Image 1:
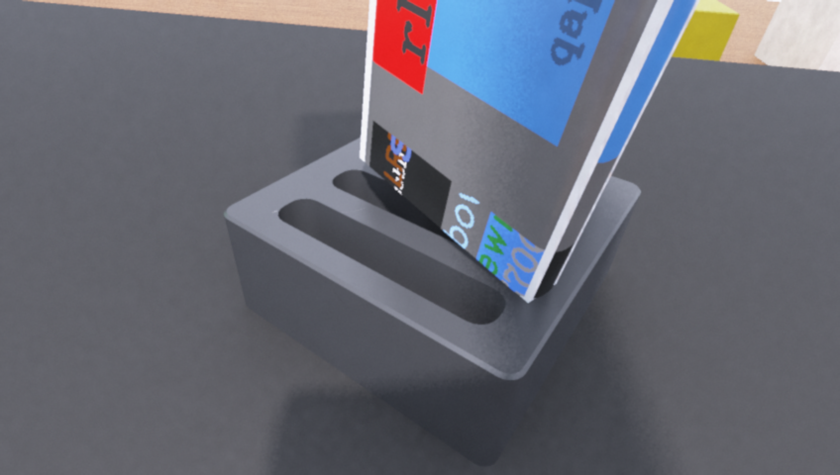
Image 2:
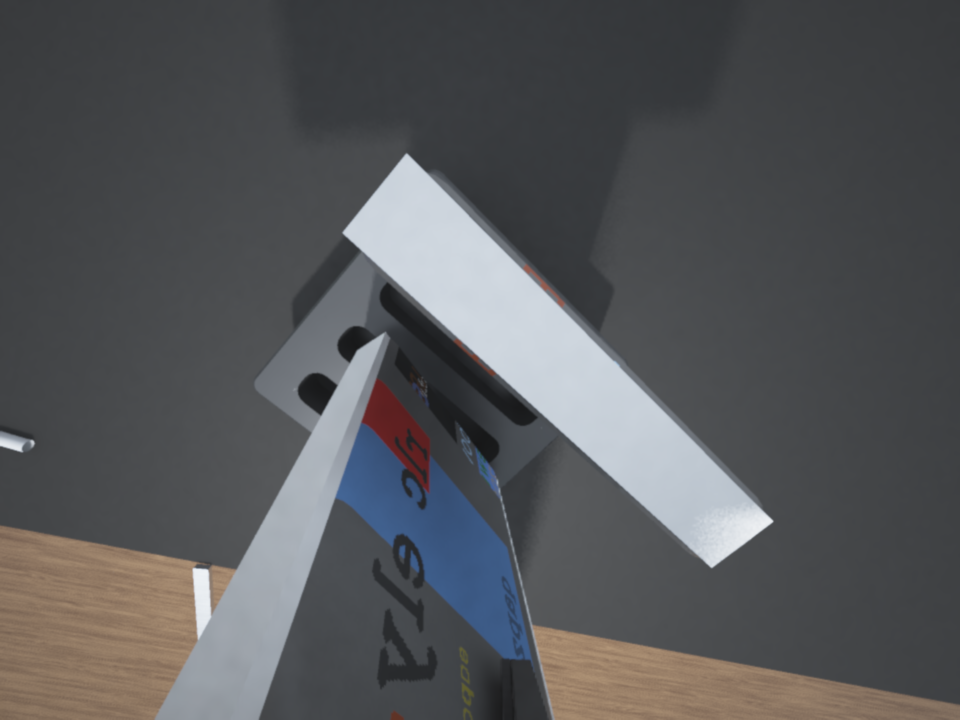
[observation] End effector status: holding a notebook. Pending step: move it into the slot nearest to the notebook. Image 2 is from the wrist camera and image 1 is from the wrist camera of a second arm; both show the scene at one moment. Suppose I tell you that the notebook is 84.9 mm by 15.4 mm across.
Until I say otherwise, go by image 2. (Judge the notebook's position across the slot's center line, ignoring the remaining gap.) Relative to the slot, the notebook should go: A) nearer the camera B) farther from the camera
A
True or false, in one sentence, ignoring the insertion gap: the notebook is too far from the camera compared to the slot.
True, it is too far from the camera.
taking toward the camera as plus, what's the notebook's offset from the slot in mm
-6.0 mm
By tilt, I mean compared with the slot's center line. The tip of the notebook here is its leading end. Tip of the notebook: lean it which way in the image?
Right
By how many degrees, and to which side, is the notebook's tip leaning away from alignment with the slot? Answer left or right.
5 degrees, left
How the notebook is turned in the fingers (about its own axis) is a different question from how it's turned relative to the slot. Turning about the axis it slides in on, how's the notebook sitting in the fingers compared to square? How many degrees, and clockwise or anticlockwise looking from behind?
31 degrees anticlockwise
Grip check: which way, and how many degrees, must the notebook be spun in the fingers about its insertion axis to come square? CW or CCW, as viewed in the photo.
CW 31°
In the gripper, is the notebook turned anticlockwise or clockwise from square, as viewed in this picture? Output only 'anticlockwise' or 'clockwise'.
anticlockwise
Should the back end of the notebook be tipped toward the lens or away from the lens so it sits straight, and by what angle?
Toward the lens, 4°
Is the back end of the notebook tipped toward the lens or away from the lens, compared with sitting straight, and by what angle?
Away from the lens, 4°
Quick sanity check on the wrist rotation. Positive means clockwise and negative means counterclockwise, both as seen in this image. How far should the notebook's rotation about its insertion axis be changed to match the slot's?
-14°
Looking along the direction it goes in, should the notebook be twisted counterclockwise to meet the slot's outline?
Yes.
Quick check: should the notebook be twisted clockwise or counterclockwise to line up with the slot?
counterclockwise
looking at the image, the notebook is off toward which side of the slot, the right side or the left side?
the right side
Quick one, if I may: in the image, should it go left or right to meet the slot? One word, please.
left
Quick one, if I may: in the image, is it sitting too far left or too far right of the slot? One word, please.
right
